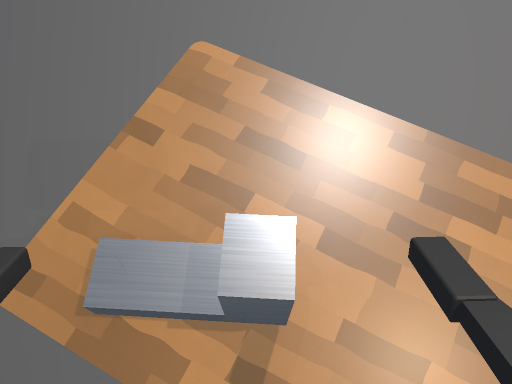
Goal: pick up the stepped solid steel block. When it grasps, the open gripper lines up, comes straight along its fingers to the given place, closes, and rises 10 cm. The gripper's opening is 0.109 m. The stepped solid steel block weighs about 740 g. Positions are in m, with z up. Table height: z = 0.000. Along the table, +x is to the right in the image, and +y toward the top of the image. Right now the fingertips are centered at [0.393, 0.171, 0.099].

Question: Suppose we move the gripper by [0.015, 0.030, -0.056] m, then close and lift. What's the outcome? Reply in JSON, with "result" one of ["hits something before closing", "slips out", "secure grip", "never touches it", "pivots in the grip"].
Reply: {"result": "secure grip"}
